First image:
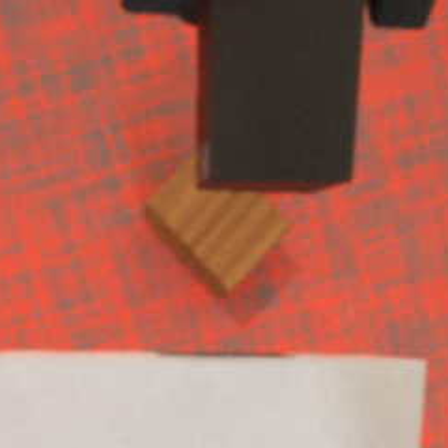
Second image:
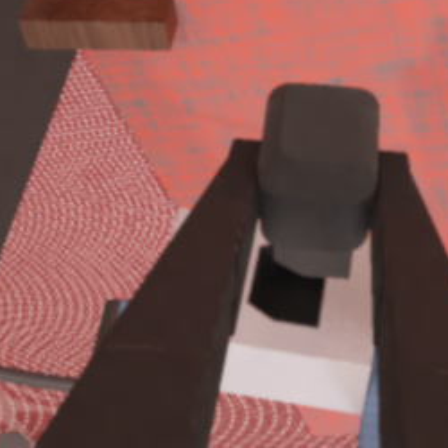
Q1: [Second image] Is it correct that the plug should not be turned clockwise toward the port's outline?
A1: No

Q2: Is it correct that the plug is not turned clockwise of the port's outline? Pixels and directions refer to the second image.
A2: Yes

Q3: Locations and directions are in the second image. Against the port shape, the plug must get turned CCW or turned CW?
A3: CW

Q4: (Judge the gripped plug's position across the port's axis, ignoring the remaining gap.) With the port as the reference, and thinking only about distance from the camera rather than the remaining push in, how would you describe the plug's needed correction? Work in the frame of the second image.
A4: Closer to the camera

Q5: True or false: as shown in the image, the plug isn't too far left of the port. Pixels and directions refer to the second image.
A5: True

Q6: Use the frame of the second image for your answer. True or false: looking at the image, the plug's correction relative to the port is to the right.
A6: False

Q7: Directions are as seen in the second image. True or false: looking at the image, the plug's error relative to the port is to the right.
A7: True

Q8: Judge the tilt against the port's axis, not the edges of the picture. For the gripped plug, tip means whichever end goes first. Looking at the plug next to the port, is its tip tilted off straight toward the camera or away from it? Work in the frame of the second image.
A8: Its tip is tilted off away from the camera.

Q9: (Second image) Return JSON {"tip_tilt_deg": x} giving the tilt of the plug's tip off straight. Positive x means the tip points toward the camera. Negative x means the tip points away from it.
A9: {"tip_tilt_deg": -5}
